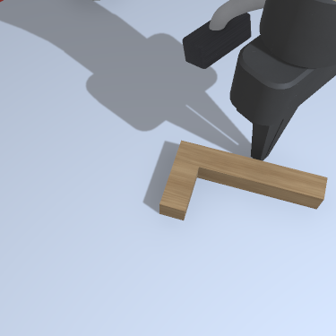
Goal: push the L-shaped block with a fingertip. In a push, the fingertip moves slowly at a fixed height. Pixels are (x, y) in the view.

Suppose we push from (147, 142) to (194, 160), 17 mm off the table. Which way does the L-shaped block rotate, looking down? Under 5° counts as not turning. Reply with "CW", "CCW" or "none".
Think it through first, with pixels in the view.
In the view, it goes mostly right.
The center of mass is at (230, 178).
The push's line passes through the center of mass.
Pushing right, through the center of mass, slides it with almost no turn.
Answer: none
